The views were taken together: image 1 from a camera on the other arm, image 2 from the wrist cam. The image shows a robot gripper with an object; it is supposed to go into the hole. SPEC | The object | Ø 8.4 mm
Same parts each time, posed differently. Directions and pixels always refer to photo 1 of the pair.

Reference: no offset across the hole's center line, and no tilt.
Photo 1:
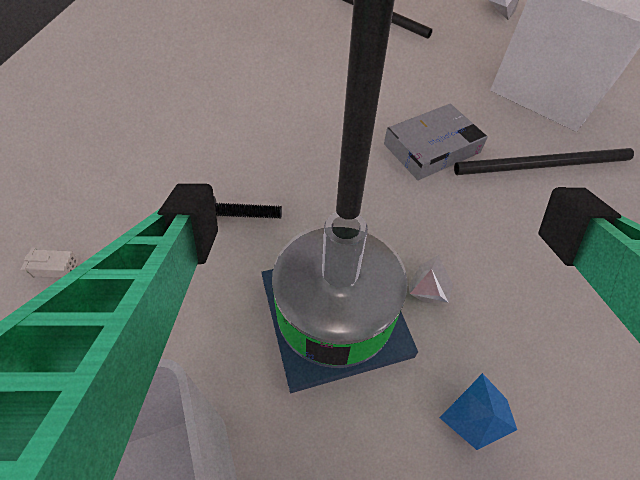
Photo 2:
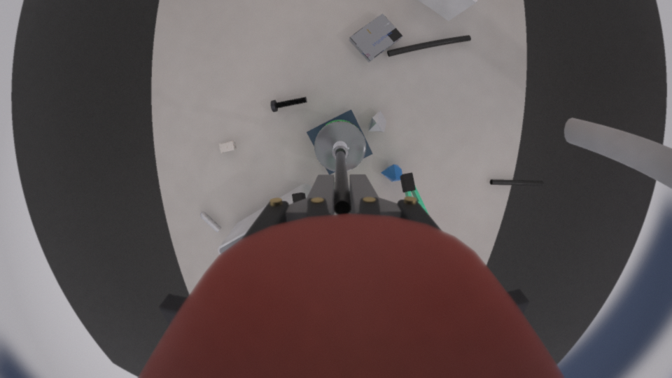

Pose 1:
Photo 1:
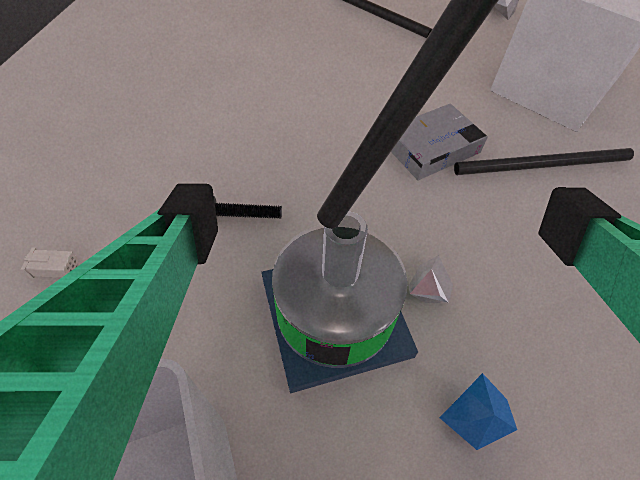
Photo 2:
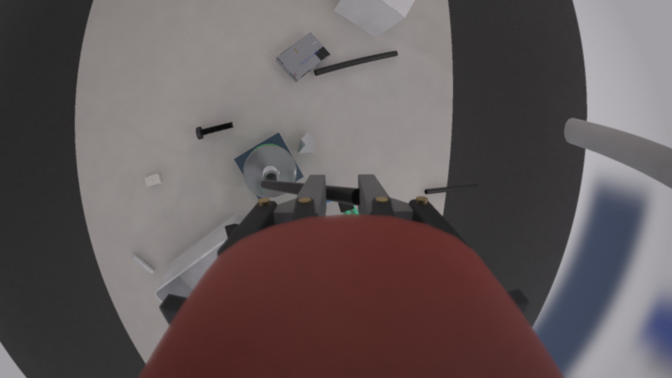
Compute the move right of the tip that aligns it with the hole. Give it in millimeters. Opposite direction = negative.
+6.5

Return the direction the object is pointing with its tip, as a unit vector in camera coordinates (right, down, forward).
[-0.40, 0.55, 0.73]

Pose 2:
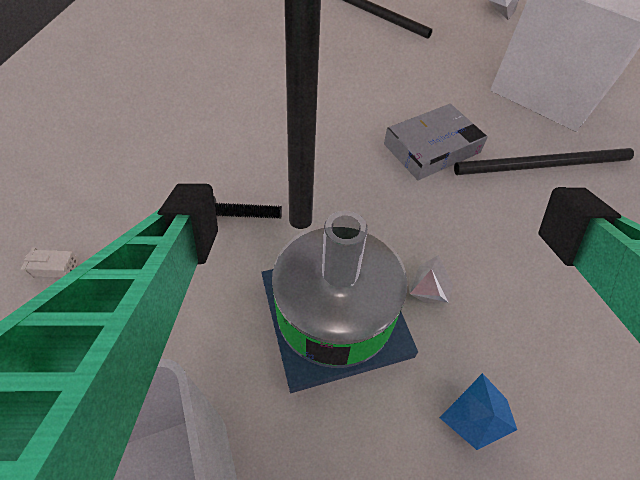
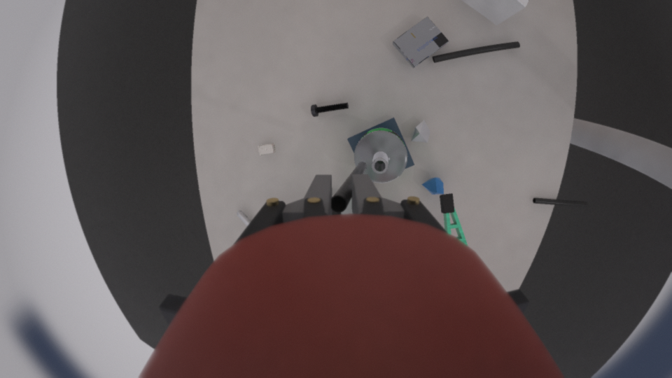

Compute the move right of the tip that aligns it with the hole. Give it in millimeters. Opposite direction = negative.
+16.4

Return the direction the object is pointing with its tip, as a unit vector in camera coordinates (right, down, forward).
[-0.05, 0.64, 0.77]

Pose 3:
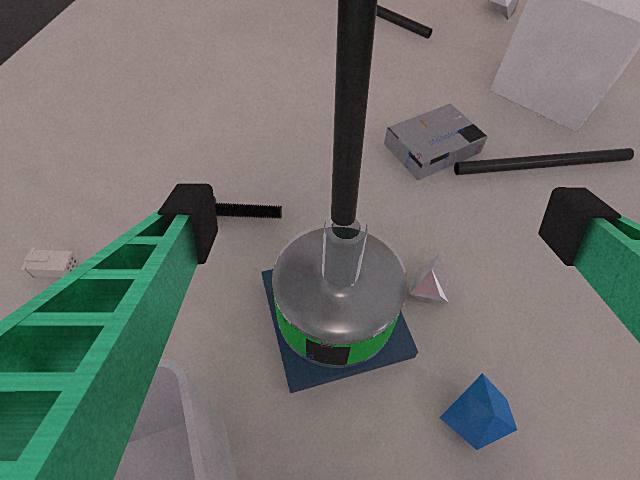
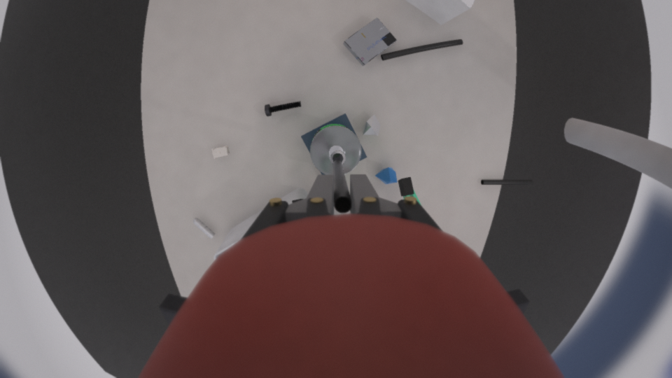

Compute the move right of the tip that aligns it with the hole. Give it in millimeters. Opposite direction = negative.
+1.4

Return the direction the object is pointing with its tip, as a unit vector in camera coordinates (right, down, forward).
[-0.01, 0.63, 0.78]

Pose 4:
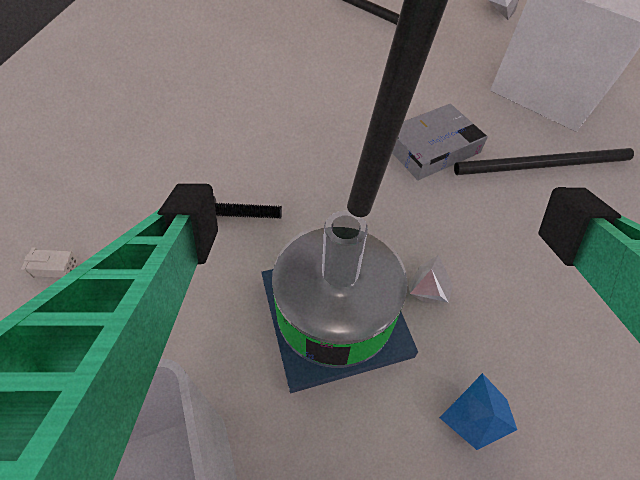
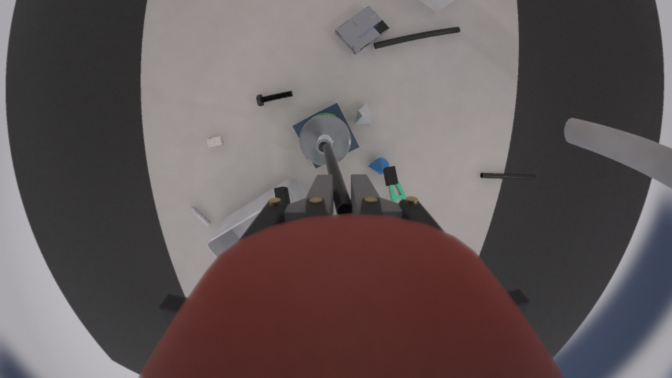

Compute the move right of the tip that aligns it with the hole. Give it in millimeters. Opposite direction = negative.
-3.5

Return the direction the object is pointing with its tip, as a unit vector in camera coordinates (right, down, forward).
[-0.12, 0.50, 0.86]
